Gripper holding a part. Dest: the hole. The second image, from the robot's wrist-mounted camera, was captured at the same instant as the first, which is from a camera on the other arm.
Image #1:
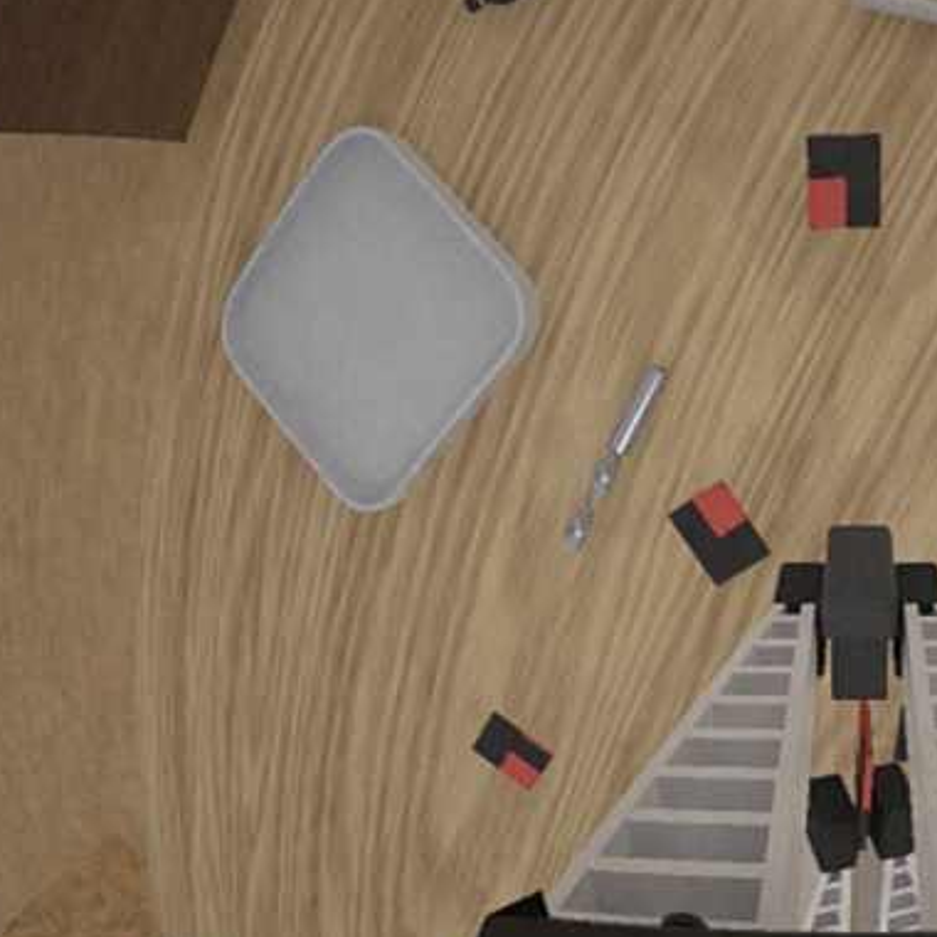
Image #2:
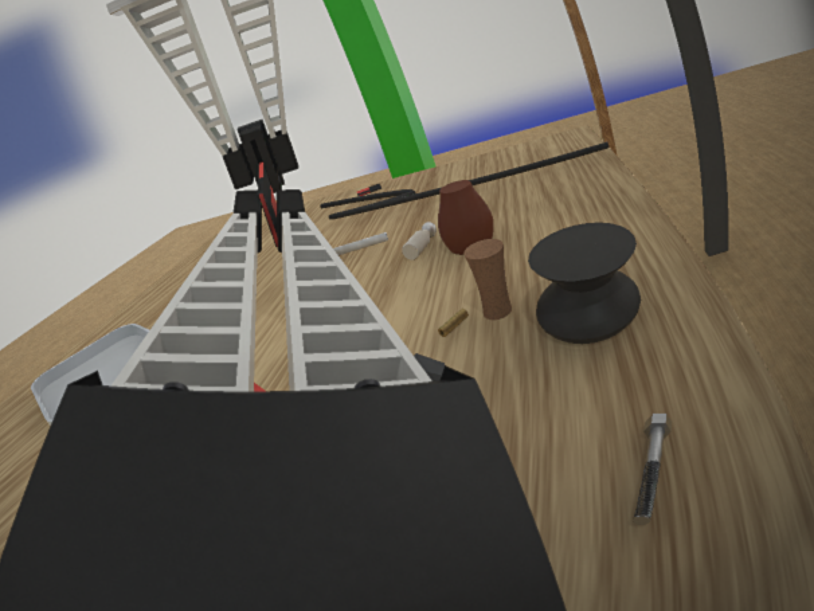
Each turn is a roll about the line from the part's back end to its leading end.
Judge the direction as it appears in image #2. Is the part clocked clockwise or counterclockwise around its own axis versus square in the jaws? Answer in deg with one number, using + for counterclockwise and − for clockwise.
16

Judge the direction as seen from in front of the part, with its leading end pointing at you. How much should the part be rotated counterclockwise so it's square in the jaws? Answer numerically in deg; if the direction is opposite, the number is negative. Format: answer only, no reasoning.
16

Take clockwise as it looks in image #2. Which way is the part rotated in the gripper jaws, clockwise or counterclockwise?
Counterclockwise

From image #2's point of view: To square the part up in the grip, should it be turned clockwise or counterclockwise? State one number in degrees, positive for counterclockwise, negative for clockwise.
-16
